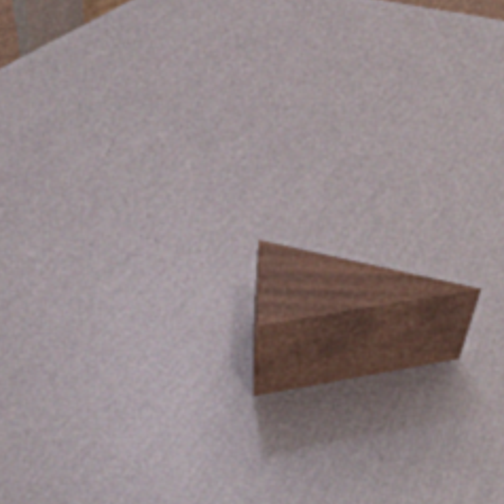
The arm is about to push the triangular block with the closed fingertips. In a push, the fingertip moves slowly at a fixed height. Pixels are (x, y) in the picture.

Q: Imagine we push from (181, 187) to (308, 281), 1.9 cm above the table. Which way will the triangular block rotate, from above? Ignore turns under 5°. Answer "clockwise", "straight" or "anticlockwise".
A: anticlockwise
